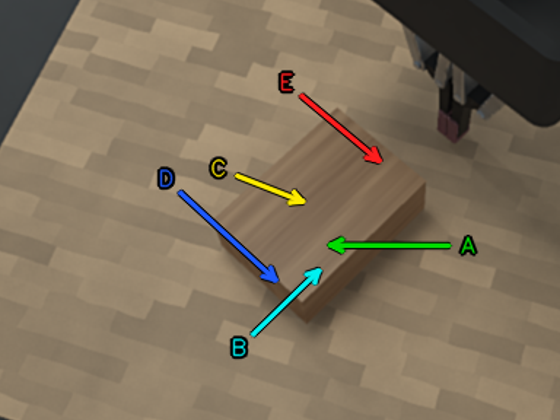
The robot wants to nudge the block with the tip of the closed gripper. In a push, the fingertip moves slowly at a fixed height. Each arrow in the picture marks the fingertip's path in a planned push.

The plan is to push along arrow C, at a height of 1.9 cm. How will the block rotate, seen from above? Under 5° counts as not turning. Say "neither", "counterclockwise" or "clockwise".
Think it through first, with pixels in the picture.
The push goes from [237, 175] to [302, 201].
In the picture, it goes mostly right.
The center of mass is at [322, 213].
The push's line passes through the center of mass.
Pushing right, through the center of mass, slides it with almost no turn.
Answer: neither
